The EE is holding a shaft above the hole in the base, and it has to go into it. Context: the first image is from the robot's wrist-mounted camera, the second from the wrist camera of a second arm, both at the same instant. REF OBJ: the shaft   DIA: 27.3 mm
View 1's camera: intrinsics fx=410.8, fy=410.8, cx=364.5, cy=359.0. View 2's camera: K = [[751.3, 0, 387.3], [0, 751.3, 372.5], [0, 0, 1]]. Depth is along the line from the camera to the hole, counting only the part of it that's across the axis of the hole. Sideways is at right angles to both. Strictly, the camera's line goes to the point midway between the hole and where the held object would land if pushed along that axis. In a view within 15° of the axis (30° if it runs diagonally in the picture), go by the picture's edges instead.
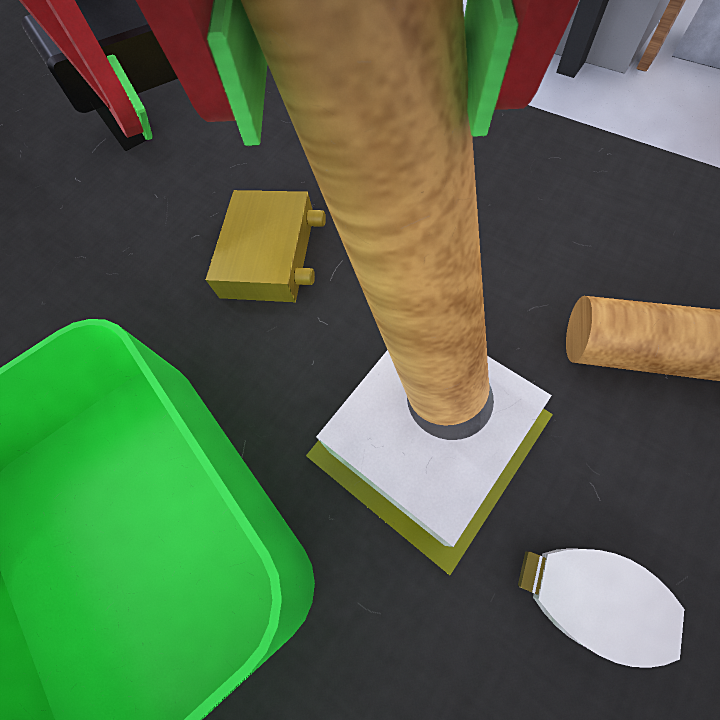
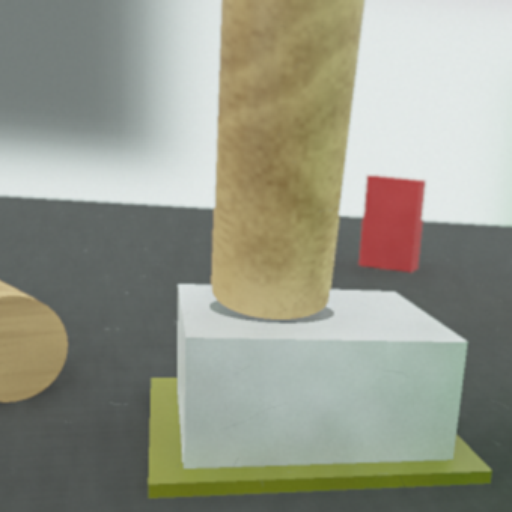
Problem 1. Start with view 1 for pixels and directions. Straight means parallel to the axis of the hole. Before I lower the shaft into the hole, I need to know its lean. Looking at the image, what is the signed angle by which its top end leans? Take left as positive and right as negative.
14°

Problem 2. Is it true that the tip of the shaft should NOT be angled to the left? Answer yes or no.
no

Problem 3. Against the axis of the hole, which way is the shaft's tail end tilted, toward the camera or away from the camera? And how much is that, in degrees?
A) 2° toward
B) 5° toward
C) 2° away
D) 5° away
D

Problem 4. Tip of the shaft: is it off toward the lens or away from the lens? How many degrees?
Toward the lens, 5°

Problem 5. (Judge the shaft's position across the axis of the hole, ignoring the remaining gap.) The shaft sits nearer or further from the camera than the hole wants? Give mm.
Further, 1.4 mm.

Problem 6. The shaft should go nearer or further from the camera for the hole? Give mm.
Nearer, 1.4 mm.
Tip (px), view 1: (447, 387)
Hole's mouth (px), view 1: (449, 397)
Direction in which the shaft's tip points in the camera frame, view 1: [0.28, 0.53, 0.80]
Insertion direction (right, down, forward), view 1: [0.08, 0.40, 0.91]
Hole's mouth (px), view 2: (272, 308)
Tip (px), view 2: (271, 291)
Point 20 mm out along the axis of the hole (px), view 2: (276, 224)
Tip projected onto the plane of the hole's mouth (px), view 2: (270, 310)
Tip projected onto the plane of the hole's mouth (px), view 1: (446, 392)
